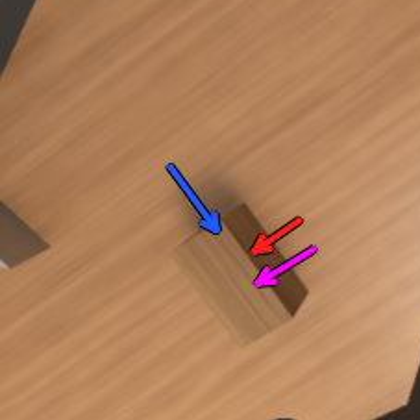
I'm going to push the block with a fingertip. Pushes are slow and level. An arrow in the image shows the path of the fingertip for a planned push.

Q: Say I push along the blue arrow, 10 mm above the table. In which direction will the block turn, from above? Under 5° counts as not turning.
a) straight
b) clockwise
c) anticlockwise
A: a

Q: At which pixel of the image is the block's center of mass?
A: (243, 273)

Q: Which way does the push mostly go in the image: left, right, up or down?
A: down
